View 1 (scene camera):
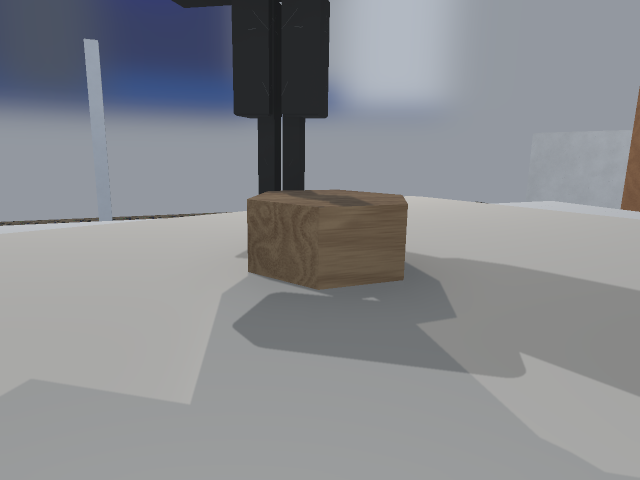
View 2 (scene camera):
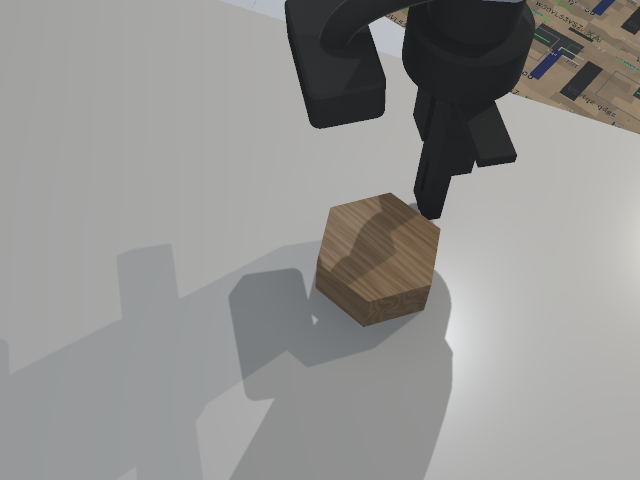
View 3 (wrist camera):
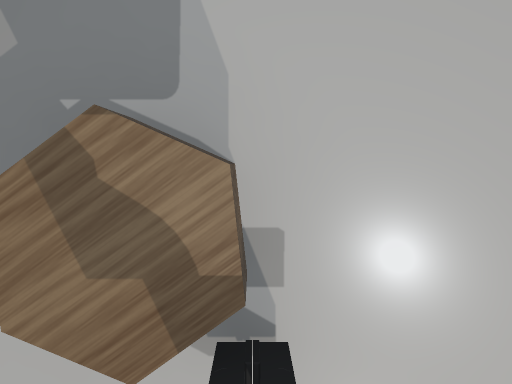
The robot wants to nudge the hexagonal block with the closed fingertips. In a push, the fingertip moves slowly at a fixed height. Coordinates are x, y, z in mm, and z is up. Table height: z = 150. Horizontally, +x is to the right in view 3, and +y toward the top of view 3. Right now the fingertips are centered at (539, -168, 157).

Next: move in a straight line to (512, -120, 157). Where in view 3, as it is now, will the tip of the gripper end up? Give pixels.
(167, 208)

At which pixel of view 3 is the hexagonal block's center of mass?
(131, 237)

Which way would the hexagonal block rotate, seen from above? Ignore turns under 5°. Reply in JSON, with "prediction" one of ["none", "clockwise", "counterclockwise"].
{"prediction": "counterclockwise"}
